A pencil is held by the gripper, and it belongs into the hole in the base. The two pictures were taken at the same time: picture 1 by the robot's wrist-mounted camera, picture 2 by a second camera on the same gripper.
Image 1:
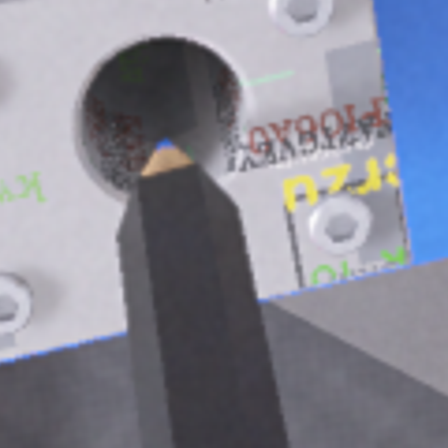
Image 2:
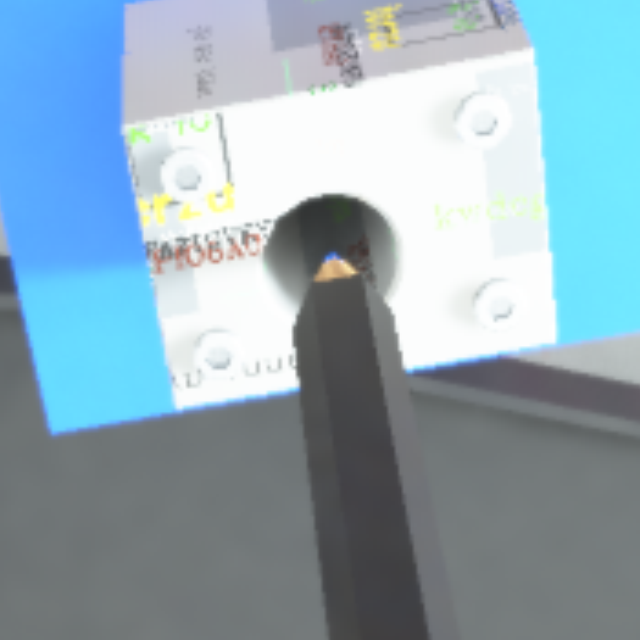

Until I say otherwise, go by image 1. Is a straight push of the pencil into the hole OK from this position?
Yes. It's lined up and straight, so slide it straight in.
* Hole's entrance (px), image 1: [164, 123]
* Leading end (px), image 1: [165, 146]
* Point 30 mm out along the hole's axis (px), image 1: [189, 275]
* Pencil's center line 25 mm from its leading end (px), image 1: [185, 273]
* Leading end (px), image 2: [332, 258]
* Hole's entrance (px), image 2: [329, 263]
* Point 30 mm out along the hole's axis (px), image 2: [350, 391]
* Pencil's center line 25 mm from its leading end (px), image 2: [349, 363]
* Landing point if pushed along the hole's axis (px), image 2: [331, 251]
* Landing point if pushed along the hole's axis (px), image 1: [163, 138]
